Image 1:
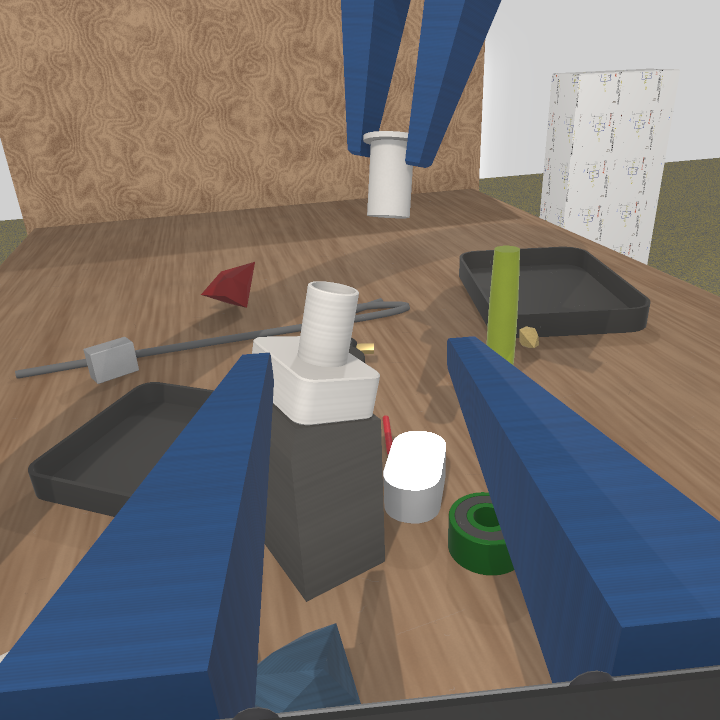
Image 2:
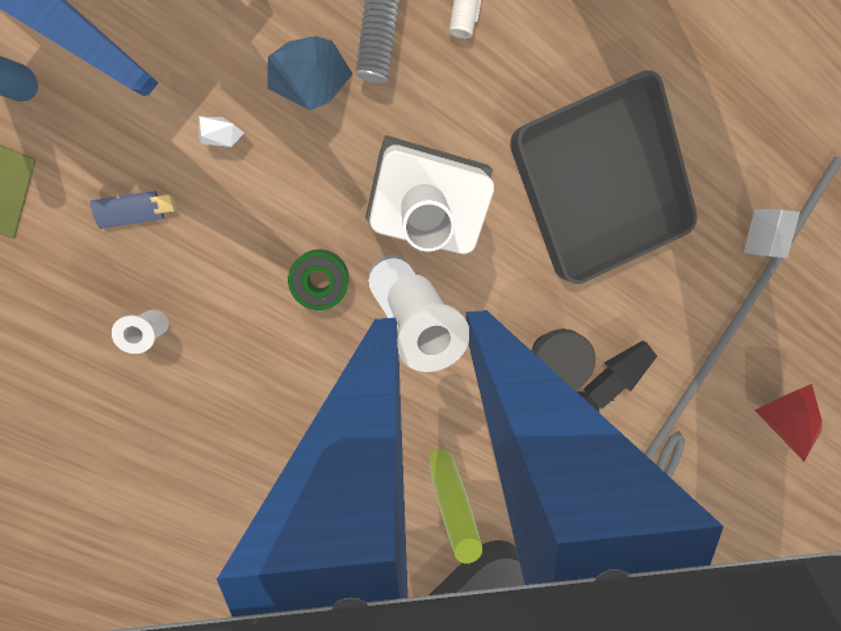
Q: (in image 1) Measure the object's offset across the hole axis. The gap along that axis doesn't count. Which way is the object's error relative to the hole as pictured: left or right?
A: Right

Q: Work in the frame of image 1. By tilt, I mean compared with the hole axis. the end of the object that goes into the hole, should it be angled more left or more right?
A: left

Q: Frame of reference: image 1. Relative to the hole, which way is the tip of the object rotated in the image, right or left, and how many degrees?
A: Right, 7.0 degrees

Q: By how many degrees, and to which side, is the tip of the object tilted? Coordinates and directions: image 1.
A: 7.0° to the right

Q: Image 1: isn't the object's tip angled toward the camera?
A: yes

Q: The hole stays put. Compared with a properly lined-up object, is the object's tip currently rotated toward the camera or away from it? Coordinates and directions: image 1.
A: The tip is rotated 8.7° toward the camera.

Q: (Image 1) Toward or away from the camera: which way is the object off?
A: Away from the camera

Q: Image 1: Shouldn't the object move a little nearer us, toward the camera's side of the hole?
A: Yes

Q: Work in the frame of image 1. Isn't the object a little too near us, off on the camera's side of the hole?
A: No
